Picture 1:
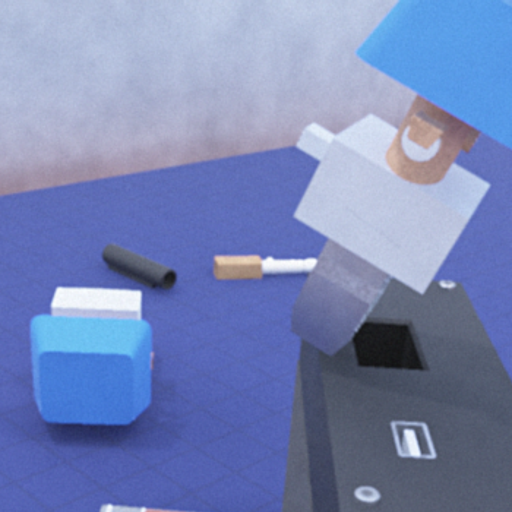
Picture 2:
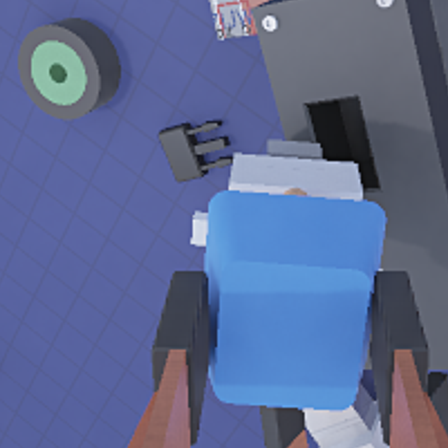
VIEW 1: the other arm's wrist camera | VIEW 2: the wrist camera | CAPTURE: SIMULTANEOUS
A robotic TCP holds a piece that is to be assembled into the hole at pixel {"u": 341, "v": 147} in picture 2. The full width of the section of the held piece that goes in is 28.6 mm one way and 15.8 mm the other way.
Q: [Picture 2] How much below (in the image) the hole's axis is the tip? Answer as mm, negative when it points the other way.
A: 9.8
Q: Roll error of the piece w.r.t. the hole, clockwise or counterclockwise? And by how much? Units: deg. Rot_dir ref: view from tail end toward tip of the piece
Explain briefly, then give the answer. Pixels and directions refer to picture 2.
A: Across its tip, its midline runs from [271, 173] to [308, 176]
Matched to the hole, that would run from [272, 179] to [308, 170]
So it's rolled about 20° clockwise
So: clockwise, 20°
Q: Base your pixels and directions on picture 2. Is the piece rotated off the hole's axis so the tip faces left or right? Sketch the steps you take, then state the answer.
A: Tip at [290, 175]
50 mm back along its center line: [290, 253]
If it were straight, that would be at [221, 247]
The difference has a component of 65.2 px right
At about 3.64 px/mm, that's 65.2 / 3.64 = 17.9 mm
Its tail end leans asin(17.9 / 50) = 21° that way, so its tip points left
So: left
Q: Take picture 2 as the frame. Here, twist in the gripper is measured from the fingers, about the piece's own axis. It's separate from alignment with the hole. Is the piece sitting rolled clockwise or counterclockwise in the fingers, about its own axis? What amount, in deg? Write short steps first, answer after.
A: Across its tip, its midline runs from [271, 173] to [308, 176]
Square in the fingers, that would run from [271, 175] to [308, 175]
So it's rolled about 5° clockwise
So: clockwise, 5°
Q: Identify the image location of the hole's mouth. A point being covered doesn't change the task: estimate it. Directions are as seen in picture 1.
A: [385, 341]
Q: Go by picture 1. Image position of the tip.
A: [322, 329]
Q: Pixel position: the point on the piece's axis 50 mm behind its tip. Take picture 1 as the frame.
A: [422, 153]
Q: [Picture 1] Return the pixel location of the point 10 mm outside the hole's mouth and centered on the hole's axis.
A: [390, 306]
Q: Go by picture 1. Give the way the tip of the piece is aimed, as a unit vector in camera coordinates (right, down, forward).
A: [-0.42, 0.73, 0.54]
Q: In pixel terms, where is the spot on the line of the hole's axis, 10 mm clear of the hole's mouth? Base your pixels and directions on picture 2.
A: [331, 159]
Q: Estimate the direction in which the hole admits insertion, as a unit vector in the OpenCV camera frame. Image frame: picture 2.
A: [0.36, -0.31, 0.88]
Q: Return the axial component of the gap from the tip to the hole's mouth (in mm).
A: 4.8 mm
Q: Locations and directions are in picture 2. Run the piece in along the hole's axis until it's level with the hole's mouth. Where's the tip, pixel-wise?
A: [295, 169]
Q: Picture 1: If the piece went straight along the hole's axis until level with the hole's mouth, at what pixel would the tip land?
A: [320, 346]
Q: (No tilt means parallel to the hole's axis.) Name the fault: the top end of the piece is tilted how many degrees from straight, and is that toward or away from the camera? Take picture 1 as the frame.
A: 3 degrees toward the camera
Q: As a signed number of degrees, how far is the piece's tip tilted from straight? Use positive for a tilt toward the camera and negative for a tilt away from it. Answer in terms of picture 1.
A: -3°
